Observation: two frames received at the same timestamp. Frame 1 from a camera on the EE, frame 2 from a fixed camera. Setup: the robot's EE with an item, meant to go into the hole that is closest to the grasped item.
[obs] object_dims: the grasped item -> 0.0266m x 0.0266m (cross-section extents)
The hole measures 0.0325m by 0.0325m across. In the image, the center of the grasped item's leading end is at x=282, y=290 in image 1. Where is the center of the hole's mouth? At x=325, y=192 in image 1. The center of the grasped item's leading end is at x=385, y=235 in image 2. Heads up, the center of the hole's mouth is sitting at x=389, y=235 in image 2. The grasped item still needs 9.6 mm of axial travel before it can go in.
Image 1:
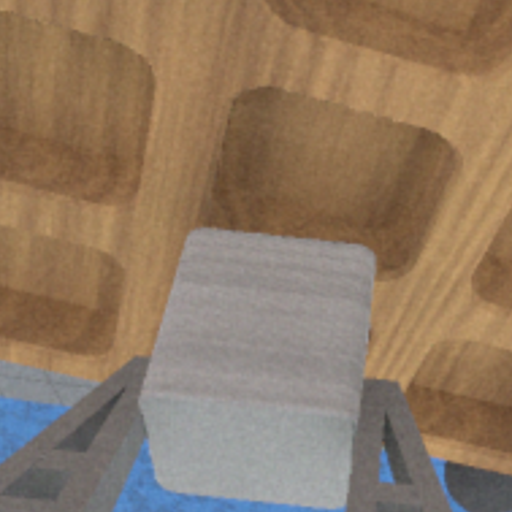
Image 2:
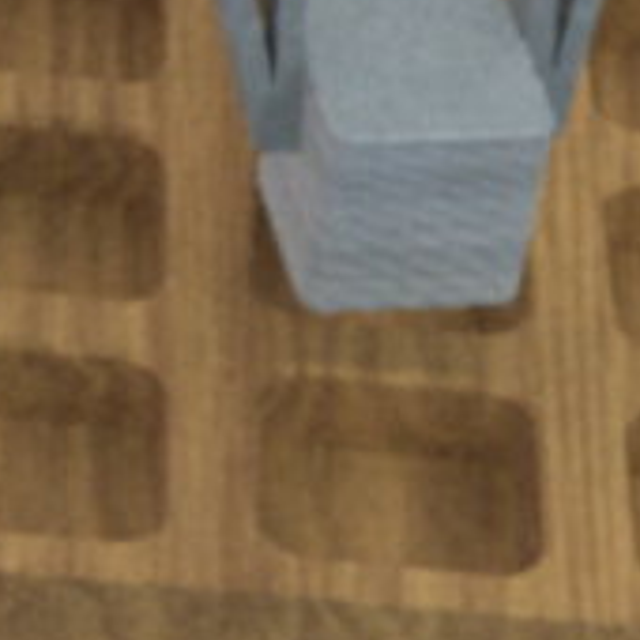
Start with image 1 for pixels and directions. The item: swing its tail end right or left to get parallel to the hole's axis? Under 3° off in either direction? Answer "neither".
neither

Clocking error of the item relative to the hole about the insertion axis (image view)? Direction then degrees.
CCW 12 deg

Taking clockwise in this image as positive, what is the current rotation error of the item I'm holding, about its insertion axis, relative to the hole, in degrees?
-12°

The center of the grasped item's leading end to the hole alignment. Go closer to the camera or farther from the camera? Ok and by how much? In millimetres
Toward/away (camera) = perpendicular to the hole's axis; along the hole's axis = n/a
Closer, 12 mm

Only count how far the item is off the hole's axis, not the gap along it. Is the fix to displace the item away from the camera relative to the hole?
No
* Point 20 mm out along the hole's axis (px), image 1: x=306, y=300
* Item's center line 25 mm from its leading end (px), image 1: x=252, y=447
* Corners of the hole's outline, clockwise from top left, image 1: x=237, y=81, x=467, y=145, x=398, y=285, x=200, y=234
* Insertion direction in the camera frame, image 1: [0.07, -0.68, 0.73]
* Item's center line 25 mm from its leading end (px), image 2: x=419, y=70
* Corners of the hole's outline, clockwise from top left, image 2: x=253, y=141, x=516, y=166, x=529, y=333, x=256, y=308
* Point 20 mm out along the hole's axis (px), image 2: x=413, y=103
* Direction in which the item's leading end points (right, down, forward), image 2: [-0.15, 0.74, 0.65]
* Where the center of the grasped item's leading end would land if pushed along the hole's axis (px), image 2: x=374, y=299
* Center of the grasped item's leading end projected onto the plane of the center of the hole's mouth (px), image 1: x=292, y=242
